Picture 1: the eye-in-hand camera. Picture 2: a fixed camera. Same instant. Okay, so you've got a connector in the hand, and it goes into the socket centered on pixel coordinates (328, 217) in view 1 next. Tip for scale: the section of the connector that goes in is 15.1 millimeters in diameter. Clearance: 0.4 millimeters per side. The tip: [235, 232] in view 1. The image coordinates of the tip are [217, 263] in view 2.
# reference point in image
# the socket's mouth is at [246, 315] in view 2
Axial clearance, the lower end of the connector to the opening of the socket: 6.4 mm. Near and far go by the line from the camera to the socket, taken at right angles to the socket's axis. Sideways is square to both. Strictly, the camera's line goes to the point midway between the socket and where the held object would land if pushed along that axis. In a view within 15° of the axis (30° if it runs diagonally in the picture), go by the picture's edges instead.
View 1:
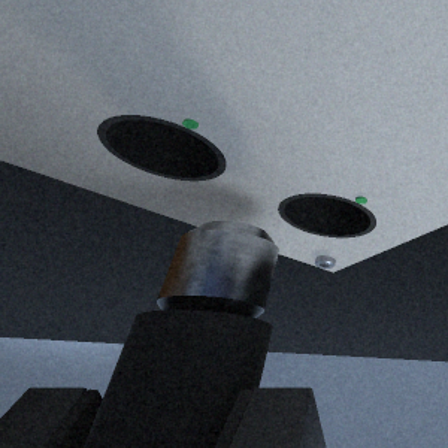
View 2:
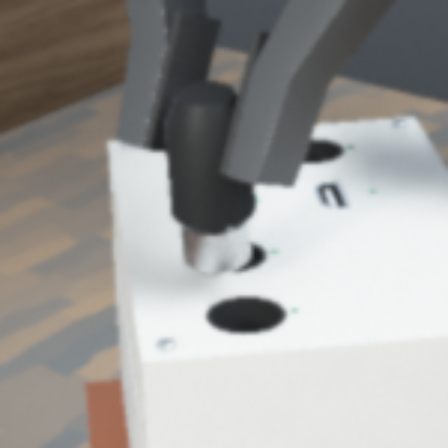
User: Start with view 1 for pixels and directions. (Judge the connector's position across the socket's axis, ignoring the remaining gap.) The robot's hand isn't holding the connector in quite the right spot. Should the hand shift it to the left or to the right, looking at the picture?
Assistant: It should shift it to the right.

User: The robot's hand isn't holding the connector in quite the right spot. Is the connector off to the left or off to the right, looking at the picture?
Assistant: It's off to the left.

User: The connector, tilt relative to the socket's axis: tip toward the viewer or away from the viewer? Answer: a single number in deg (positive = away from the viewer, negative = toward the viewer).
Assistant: -4

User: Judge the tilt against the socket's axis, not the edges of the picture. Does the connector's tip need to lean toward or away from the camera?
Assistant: It needs to lean away from the camera.
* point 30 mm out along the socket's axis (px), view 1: [277, 408]
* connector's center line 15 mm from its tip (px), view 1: [205, 330]
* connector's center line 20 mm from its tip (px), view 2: [212, 185]
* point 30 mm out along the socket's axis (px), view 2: [242, 189]
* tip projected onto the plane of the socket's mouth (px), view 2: [218, 288]
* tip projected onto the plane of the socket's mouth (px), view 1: [248, 198]

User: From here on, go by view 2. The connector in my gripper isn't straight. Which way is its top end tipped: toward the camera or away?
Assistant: Toward the camera.

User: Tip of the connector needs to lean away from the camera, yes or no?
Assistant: No
